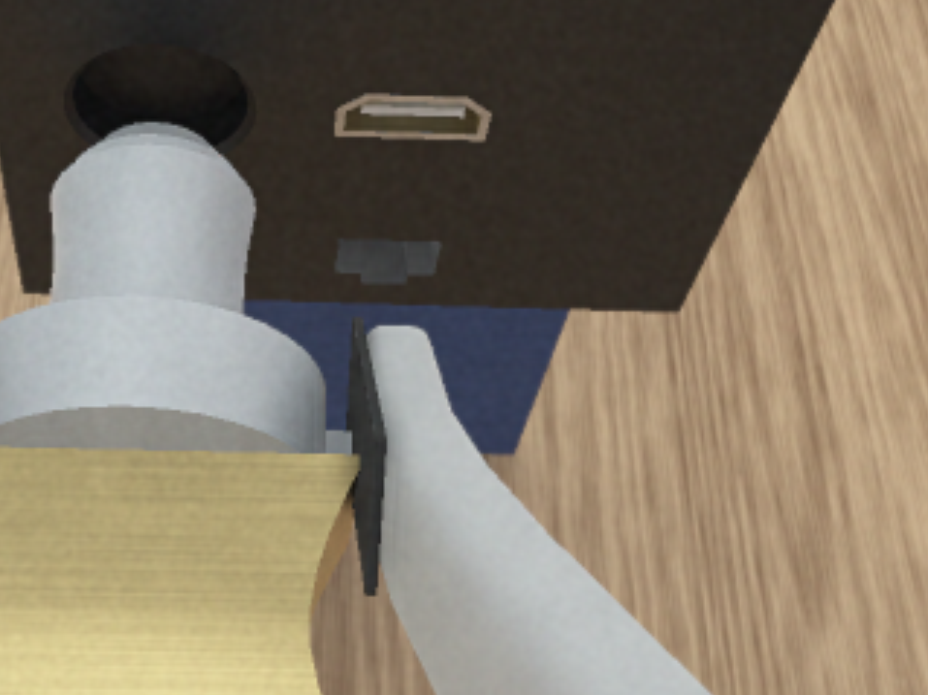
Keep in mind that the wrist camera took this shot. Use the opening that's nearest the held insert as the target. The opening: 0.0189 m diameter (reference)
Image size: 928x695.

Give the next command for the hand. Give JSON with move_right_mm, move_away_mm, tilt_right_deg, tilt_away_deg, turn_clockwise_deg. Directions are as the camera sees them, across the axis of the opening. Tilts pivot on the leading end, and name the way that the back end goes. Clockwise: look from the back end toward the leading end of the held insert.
{"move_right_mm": 0.0, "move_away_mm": 0.0, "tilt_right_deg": 0, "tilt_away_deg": 0, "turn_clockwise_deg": 0}
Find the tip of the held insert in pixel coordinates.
[156, 159]
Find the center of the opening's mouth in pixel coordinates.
[160, 108]
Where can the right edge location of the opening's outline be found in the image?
[247, 115]
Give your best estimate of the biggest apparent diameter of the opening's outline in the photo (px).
175 px
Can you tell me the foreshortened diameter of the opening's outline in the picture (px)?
111 px
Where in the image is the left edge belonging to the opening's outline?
[72, 102]
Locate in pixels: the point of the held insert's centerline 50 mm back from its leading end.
[126, 623]
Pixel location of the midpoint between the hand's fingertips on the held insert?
[147, 379]
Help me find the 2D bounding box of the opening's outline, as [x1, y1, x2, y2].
[72, 50, 247, 162]
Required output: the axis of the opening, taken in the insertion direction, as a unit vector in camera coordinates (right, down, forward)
[0.01, -0.81, 0.58]
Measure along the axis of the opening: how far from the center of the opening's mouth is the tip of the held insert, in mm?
6.9 mm
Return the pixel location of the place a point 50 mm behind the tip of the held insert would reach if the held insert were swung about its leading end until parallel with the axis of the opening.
[124, 623]
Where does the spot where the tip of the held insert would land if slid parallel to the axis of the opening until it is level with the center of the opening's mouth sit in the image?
[160, 108]
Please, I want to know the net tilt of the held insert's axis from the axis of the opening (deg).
0°
